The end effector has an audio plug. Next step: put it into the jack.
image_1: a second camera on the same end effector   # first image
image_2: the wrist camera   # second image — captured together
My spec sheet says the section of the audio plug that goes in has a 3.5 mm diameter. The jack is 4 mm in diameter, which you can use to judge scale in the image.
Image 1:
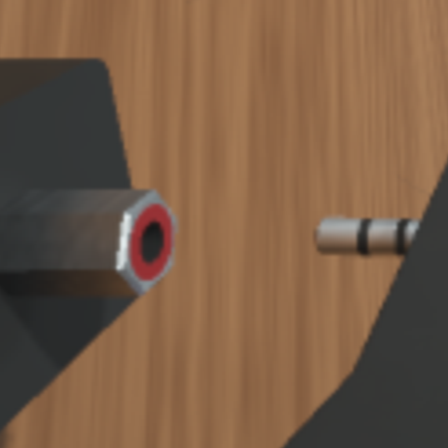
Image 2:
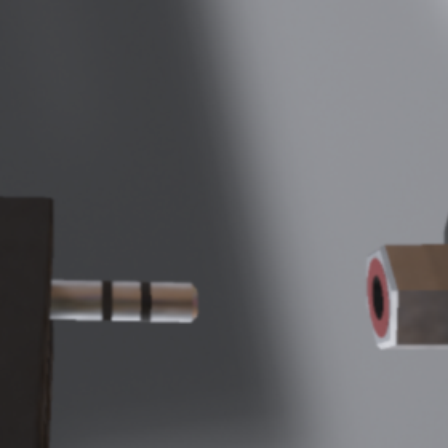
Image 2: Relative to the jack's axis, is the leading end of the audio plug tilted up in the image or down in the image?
down
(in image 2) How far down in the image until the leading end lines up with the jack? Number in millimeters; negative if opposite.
-0.3
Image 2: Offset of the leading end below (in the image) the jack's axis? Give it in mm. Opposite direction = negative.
+0.3
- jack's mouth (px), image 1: (151,242)
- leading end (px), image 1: (319,236)
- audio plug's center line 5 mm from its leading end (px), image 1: (371,237)
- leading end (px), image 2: (196,302)
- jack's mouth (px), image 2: (378,297)
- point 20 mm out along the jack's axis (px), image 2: (156,299)
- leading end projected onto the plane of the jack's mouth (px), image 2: (377,301)
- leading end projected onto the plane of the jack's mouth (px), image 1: (150,237)
